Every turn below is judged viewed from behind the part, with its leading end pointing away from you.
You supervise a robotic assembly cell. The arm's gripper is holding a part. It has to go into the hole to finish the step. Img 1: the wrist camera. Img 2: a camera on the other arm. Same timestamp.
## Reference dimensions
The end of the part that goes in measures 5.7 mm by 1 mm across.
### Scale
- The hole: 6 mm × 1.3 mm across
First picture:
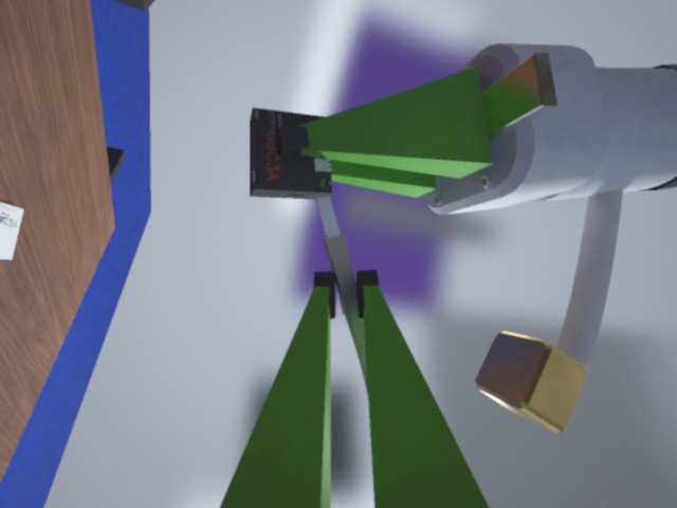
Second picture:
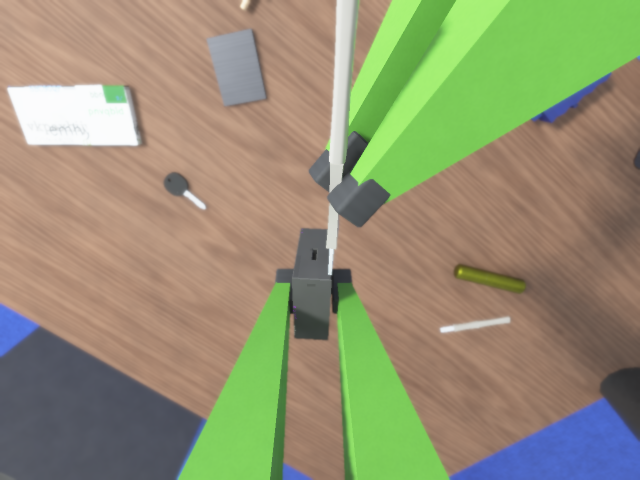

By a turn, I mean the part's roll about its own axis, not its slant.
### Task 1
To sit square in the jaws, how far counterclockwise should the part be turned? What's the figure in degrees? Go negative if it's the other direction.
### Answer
25.8

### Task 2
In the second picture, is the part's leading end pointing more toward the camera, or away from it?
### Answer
Away

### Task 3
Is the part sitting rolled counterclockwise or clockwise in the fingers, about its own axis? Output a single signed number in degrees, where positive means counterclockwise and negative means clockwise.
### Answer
-25.8
